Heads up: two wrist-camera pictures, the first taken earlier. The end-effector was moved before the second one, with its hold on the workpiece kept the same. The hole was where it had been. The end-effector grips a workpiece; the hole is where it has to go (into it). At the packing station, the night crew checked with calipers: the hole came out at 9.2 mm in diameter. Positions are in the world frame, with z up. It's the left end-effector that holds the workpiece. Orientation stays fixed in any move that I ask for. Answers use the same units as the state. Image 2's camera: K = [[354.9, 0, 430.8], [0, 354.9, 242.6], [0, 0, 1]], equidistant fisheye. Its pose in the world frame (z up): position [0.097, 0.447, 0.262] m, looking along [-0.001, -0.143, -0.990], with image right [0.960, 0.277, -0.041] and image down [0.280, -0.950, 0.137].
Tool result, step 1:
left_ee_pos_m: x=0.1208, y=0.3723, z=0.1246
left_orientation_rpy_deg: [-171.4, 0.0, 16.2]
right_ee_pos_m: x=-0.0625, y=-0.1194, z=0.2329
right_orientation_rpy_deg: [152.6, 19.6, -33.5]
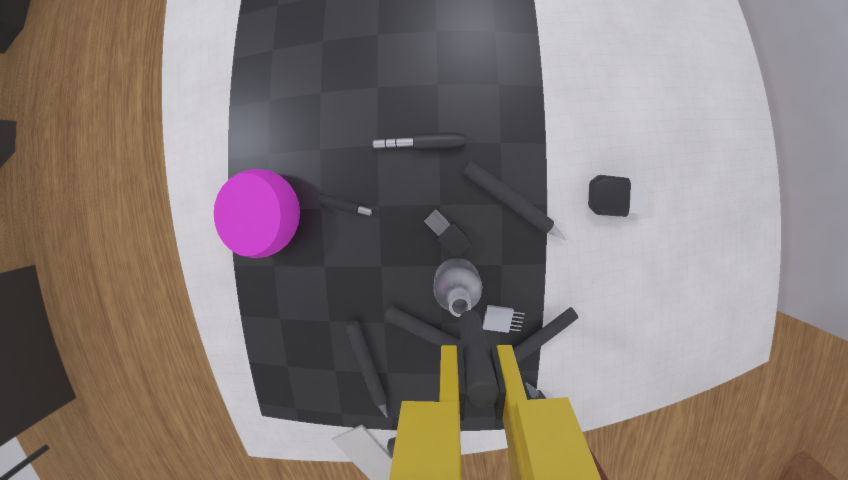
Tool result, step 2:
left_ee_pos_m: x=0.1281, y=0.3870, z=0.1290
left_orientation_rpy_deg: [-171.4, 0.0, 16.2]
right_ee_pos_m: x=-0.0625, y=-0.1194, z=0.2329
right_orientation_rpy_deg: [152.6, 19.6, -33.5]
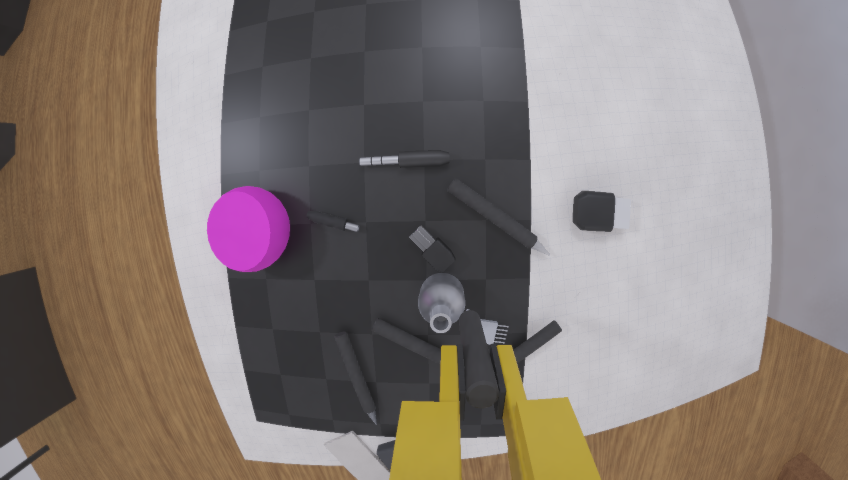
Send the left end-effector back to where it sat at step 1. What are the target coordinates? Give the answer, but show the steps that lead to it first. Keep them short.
Now at x=0.1281, y=0.3870, z=0.1290
Move by x=-0.0073, y=-0.0147, z=-0.0044
x: 0.1281 - 0.0073 = 0.1208
y: 0.3870 - 0.0147 = 0.3723
z: 0.1290 - 0.0044 = 0.1246
So: x=0.1208, y=0.3723, z=0.1246
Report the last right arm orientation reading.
[152.6, 19.6, -33.5]
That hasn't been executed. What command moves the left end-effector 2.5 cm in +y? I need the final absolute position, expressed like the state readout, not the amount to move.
x=0.1281, y=0.4120, z=0.1290
